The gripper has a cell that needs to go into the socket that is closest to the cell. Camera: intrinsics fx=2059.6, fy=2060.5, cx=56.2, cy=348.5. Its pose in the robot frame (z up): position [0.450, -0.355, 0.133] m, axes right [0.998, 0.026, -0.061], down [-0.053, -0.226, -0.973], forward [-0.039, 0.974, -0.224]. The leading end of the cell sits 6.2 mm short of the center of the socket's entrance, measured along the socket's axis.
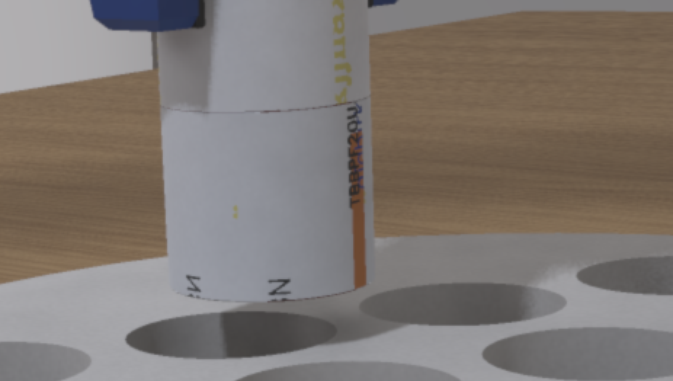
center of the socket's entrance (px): (230, 334)
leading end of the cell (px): (271, 282)
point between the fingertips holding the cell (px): (255, 16)
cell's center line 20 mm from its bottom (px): (265, 125)
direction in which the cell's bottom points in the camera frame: [0.06, 0.97, 0.22]
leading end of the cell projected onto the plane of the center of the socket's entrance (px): (273, 330)
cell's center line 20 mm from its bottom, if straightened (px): (265, 125)
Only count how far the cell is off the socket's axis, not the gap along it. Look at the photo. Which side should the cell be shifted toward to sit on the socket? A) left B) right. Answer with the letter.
A
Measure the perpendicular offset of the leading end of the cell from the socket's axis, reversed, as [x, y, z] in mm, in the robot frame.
[-5.5, -0.7, 0.0]
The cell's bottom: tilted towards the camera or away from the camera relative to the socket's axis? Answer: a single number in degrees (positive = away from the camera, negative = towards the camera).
0
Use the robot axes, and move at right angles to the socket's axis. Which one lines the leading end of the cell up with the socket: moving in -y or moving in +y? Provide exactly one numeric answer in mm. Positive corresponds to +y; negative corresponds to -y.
-0.7
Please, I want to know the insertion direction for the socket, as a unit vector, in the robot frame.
[0.00, 0.00, -1.00]
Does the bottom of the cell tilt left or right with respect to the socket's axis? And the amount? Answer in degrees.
0 degrees
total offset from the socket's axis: 5.5 mm
